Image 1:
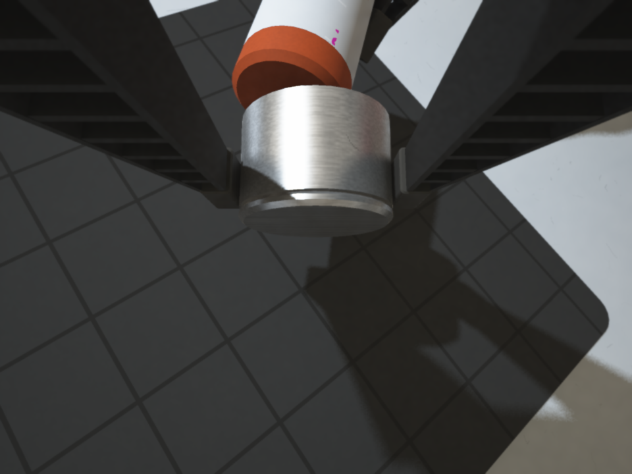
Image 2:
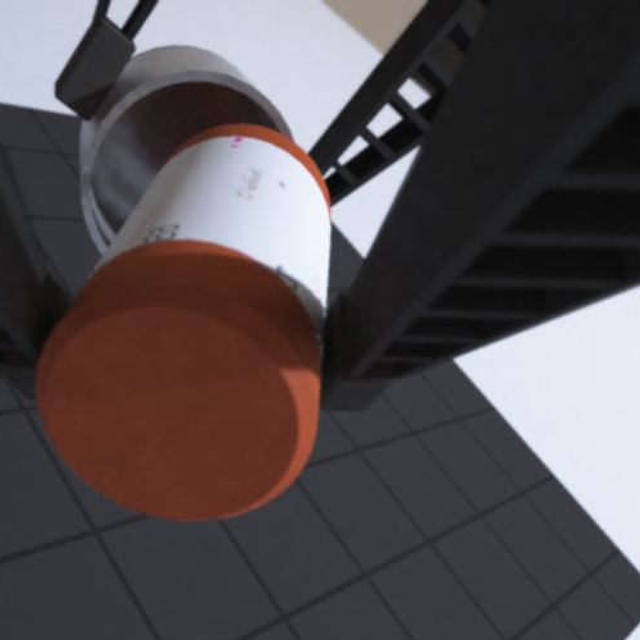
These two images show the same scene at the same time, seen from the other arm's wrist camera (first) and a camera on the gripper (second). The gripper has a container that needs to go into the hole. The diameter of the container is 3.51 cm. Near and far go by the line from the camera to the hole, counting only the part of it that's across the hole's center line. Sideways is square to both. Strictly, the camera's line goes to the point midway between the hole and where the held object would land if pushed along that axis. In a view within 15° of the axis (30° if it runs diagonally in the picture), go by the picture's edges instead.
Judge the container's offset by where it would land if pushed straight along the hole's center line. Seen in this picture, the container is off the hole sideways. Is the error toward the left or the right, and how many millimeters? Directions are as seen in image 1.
Toward the left, 9 mm

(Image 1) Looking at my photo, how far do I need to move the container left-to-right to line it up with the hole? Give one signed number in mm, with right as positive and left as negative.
+9 mm

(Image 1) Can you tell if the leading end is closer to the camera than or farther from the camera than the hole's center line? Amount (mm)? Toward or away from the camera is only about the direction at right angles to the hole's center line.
Closer, 3 mm

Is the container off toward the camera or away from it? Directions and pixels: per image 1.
toward

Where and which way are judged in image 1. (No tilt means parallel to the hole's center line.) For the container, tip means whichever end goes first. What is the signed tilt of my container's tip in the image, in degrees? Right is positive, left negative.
-14°

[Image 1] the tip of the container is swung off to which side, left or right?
left

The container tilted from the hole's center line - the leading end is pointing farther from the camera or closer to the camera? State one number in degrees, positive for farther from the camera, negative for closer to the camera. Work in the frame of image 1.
-11

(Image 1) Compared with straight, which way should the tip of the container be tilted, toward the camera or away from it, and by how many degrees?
Away from the camera, 11°
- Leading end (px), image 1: (287, 104)
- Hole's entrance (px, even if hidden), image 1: (315, 127)
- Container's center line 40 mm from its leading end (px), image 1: (317, 12)
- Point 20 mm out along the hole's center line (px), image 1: (315, 68)
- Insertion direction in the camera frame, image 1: [0.00, 0.98, -0.18]
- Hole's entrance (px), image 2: (192, 193)
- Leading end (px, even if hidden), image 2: (239, 217)
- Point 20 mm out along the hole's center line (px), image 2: (207, 229)
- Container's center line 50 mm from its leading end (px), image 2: (197, 340)
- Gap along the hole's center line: 6 mm
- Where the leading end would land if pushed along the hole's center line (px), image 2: (234, 206)
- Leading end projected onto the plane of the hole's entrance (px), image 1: (286, 122)
